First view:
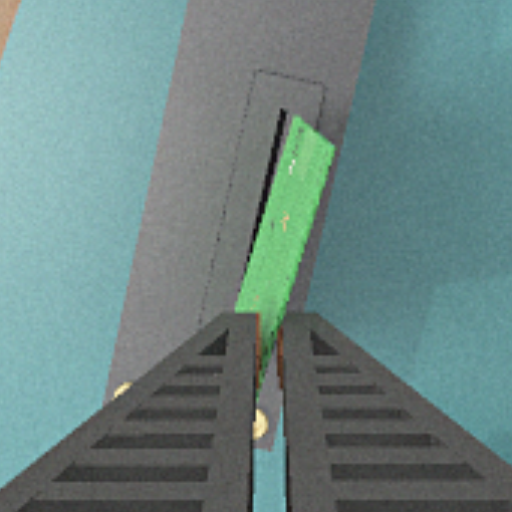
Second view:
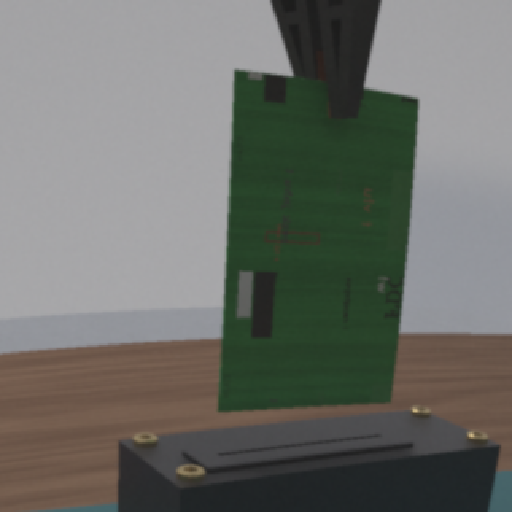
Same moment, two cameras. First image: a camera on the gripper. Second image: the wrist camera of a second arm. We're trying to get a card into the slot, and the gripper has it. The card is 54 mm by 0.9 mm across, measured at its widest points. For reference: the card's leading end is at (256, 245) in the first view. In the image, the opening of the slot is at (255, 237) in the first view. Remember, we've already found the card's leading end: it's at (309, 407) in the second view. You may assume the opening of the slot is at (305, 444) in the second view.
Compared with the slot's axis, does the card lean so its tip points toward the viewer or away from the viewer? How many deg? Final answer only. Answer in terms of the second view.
0 degrees

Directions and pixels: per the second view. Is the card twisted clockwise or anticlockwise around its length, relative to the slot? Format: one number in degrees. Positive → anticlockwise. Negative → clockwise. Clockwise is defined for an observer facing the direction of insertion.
-4

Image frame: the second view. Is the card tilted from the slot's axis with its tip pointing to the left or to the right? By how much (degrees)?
0 degrees

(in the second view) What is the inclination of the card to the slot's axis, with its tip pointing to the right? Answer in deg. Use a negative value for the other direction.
0

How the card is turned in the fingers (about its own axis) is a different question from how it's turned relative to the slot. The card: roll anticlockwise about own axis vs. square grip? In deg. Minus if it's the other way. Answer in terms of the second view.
-17
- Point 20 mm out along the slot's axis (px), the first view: (257, 253)
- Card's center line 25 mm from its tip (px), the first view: (259, 266)
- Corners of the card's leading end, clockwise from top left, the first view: (292, 121), (296, 123), (222, 365), (217, 364)
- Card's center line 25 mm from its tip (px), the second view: (317, 315)
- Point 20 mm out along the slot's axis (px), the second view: (312, 373)
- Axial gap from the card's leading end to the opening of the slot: 10.6 mm
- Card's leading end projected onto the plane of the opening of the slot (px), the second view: (305, 444)
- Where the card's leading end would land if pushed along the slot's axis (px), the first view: (255, 237)

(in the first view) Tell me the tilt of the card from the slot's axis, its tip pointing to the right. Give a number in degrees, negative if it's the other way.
0
